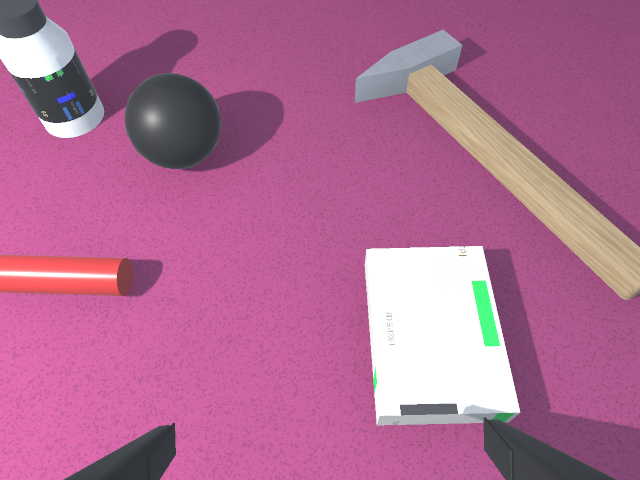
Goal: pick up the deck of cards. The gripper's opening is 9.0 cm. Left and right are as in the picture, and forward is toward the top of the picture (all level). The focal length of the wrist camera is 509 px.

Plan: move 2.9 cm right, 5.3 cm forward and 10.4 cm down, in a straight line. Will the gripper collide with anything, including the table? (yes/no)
yes
